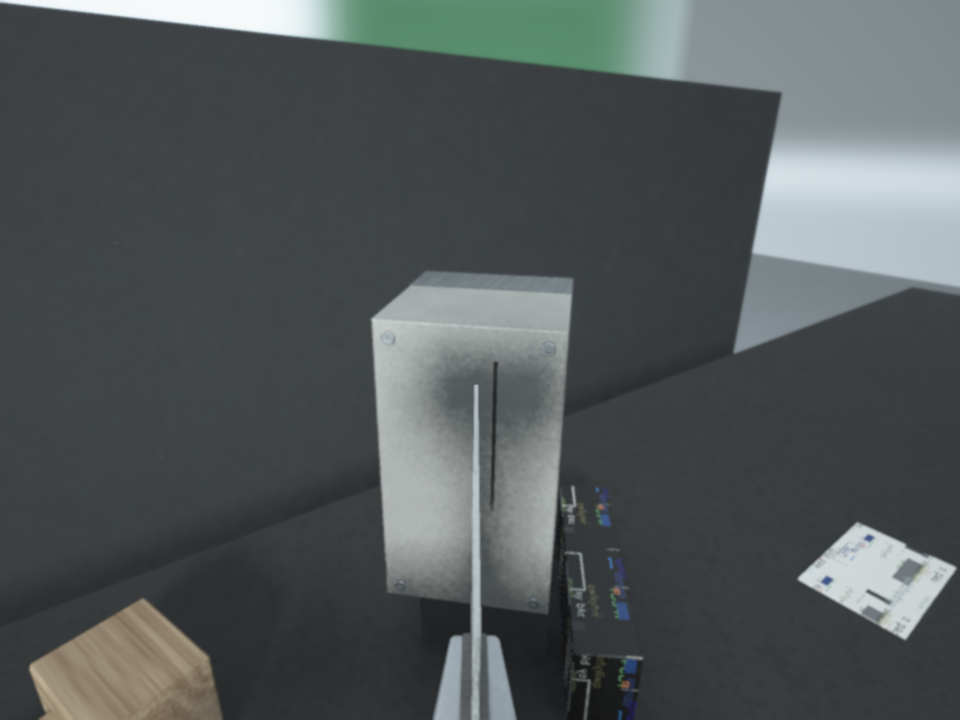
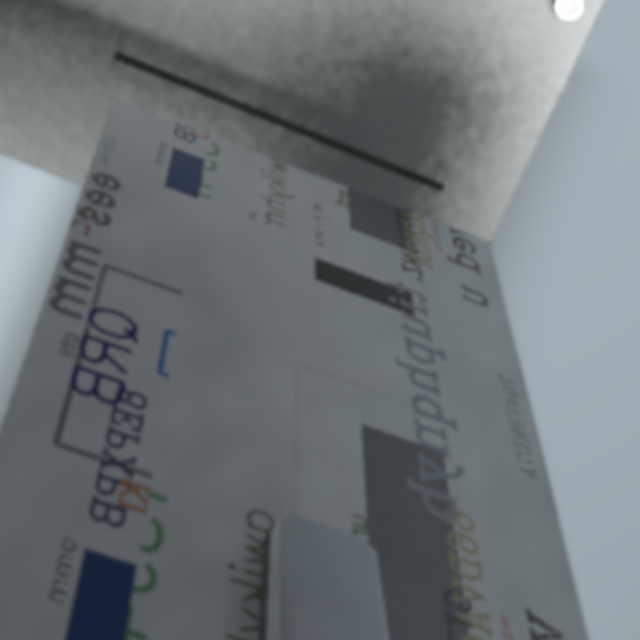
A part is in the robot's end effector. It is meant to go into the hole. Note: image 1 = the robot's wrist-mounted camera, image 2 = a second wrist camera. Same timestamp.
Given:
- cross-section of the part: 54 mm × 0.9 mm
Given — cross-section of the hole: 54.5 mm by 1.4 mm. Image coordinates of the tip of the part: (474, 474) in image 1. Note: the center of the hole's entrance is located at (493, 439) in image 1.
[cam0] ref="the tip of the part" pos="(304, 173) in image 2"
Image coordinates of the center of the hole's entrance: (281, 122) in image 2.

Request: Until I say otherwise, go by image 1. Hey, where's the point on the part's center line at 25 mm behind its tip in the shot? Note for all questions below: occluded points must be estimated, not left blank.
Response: (474, 527)
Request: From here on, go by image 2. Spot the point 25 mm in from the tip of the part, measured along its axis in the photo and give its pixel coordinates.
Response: (303, 285)
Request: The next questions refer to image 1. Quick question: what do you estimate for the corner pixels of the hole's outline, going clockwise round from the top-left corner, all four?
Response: (493, 364), (497, 364), (494, 508), (490, 507)
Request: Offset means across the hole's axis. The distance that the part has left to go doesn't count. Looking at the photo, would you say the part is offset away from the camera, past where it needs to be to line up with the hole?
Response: No
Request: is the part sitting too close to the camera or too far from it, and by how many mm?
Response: too close to the camera, 1.9 mm
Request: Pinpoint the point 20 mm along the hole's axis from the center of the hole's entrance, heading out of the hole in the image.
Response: (483, 473)
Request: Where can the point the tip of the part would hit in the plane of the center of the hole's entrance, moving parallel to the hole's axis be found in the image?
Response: (488, 432)
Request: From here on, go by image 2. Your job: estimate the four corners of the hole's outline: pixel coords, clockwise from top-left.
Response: (121, 53), (439, 182), (436, 190), (118, 61)
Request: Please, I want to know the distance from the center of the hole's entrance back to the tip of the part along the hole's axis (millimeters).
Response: 24.8
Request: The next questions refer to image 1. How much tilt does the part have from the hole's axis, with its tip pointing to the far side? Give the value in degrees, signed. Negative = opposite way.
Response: 5
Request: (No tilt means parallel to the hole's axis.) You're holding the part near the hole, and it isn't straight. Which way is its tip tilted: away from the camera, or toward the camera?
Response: away
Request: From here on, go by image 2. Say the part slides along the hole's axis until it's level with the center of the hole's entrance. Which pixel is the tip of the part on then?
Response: (300, 117)
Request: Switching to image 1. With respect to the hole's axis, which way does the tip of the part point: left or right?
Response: left
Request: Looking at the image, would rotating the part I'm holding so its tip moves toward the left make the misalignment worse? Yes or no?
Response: Yes
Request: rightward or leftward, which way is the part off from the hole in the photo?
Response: leftward
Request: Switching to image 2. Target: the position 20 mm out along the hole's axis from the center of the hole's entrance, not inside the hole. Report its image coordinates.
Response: (281, 166)
